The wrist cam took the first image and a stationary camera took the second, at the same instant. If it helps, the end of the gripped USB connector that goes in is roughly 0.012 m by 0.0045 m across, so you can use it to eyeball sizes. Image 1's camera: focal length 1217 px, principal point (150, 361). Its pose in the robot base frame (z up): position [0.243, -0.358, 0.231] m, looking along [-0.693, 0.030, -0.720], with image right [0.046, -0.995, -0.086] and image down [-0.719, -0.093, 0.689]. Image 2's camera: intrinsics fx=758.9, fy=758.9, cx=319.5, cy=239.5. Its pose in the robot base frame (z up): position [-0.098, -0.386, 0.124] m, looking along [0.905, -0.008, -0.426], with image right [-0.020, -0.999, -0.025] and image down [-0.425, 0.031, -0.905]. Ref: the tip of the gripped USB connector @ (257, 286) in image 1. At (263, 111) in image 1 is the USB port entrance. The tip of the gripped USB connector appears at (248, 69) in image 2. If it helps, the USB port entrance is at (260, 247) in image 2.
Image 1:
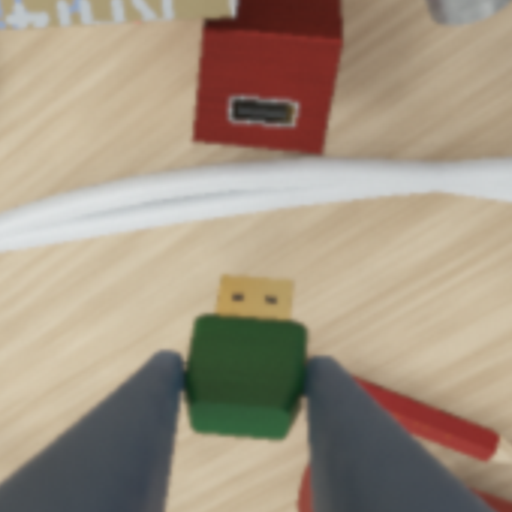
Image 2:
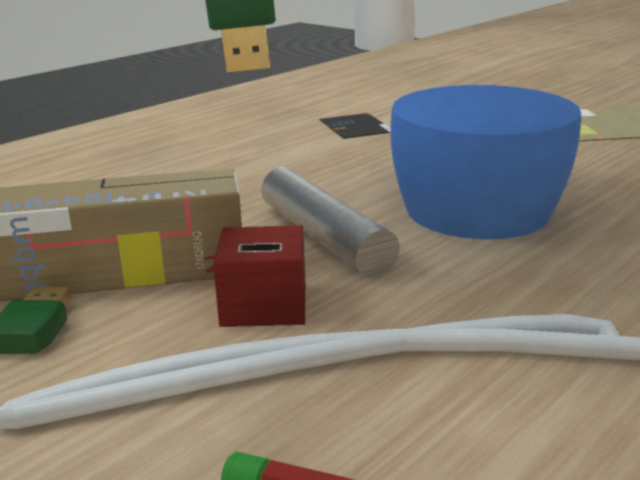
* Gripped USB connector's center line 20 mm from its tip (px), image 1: (245, 370)
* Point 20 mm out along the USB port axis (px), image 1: (260, 169)
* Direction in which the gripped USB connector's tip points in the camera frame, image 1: [0.15, -0.68, 0.71]
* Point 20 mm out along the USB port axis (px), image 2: (256, 187)
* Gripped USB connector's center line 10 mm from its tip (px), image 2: (243, 32)
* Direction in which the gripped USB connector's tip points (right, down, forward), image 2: [0.09, 0.90, 0.43]
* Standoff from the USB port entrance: 55 mm
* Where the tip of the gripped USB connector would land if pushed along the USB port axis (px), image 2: (260, 246)
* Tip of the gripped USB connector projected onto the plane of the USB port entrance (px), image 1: (263, 107)

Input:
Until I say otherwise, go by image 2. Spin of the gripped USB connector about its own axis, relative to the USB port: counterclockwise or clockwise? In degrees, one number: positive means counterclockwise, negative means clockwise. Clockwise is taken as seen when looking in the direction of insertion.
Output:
5

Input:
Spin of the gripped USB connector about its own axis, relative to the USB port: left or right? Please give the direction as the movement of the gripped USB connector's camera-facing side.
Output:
Right

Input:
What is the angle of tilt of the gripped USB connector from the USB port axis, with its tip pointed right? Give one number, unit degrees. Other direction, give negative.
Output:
4

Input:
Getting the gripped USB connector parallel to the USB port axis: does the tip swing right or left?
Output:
Left

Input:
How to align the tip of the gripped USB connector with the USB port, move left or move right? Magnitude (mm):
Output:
0 mm

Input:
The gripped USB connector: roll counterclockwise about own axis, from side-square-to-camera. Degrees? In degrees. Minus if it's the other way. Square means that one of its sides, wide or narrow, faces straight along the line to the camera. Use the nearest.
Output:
-1
